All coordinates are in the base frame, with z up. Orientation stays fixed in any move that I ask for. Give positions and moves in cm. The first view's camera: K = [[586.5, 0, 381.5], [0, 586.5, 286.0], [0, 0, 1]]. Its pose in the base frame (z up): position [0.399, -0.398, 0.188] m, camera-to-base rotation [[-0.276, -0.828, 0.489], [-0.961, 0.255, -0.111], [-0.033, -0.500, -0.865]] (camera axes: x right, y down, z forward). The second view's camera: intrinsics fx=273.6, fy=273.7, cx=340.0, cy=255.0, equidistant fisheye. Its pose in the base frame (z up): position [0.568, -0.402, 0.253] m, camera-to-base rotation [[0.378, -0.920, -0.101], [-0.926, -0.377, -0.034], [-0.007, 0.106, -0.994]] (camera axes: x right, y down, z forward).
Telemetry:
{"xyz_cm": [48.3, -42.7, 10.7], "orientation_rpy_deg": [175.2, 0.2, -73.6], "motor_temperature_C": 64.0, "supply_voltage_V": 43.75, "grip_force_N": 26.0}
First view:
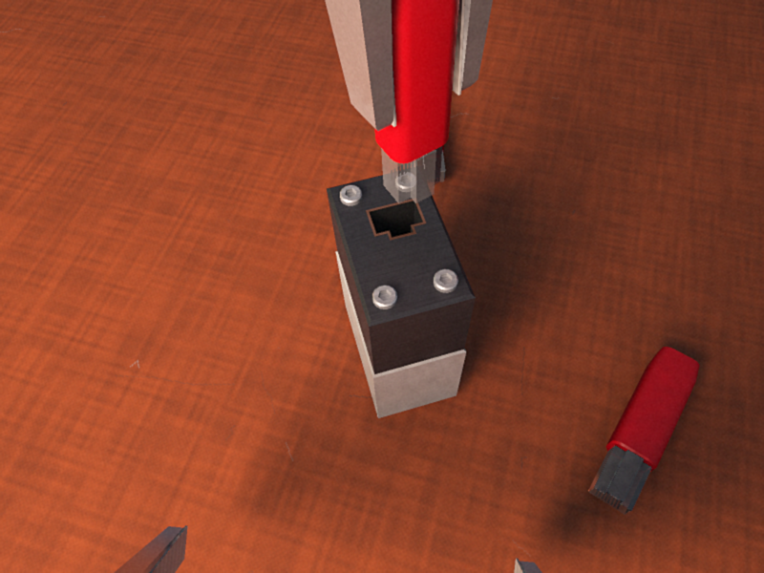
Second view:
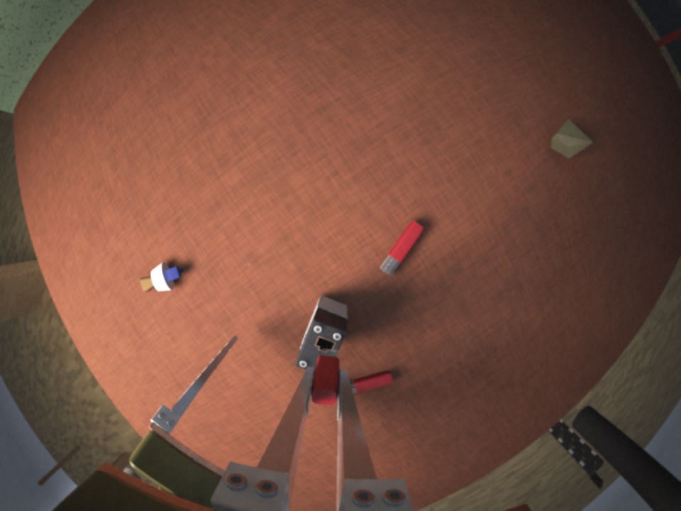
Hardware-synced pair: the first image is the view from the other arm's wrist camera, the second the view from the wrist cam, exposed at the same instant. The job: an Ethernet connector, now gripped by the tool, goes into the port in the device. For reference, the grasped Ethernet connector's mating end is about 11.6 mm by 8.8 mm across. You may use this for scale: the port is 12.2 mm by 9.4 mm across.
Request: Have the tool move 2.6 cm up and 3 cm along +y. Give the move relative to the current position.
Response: [0.0, 3.0, 2.6]
